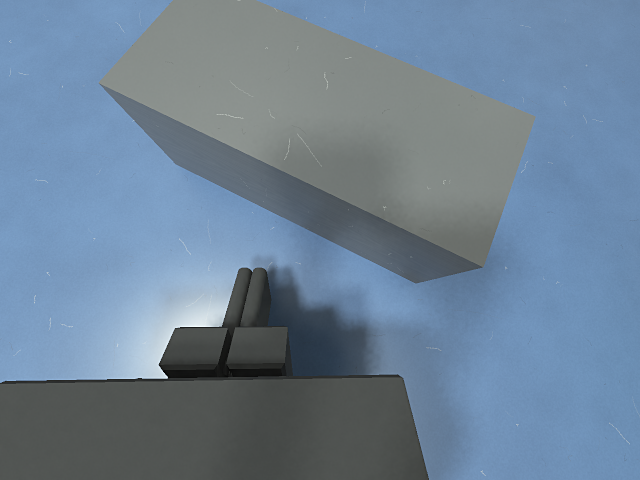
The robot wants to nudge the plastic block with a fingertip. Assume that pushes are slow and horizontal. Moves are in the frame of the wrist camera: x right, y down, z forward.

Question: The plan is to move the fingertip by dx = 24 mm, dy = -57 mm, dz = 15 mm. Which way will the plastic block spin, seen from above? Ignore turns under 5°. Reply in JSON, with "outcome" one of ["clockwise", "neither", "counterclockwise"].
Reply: {"outcome": "neither"}

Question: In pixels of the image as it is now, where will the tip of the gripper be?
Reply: (313, 162)

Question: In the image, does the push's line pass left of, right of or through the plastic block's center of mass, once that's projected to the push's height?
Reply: Through it

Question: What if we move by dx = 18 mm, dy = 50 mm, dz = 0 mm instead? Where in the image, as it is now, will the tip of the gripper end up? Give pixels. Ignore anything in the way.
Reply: (298, 400)
